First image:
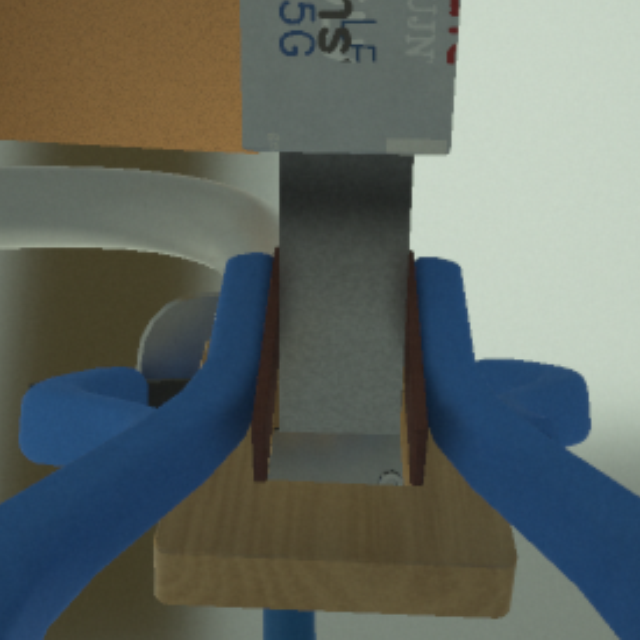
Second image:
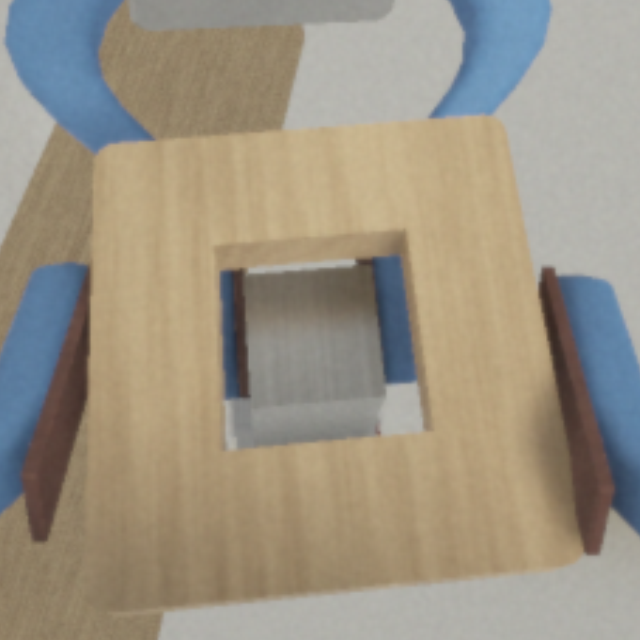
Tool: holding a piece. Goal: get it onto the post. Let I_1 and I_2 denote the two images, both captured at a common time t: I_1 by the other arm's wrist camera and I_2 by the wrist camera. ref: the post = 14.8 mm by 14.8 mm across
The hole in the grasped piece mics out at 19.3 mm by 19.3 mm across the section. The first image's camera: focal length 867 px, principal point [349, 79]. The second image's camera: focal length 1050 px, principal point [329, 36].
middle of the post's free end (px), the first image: [340, 393]
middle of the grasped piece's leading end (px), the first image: [338, 431]
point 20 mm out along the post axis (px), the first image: [337, 512]
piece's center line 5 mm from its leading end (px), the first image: [336, 460]
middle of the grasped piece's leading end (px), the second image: [318, 354]
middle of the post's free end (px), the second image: [313, 333]
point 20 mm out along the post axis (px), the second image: [319, 282]
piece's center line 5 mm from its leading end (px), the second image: [318, 341]
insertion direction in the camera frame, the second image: [-0.04, 0.49, 0.87]
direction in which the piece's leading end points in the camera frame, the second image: [-0.01, 0.51, 0.86]
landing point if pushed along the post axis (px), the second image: [315, 375]
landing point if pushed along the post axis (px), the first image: [339, 370]
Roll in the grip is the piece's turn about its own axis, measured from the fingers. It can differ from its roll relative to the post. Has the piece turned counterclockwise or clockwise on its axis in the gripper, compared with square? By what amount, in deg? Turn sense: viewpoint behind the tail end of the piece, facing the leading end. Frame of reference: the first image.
counterclockwise, 6°
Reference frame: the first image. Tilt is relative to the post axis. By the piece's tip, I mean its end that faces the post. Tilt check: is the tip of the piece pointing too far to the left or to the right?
right
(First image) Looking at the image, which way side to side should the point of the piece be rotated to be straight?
Left
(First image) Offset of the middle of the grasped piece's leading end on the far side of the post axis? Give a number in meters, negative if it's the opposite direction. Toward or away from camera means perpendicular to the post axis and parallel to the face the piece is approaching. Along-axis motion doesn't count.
0.0045
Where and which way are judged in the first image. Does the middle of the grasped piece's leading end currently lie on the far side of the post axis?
yes
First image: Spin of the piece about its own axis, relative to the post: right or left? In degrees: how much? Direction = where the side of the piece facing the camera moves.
0°
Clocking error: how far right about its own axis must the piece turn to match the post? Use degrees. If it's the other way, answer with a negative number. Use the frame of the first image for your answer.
0
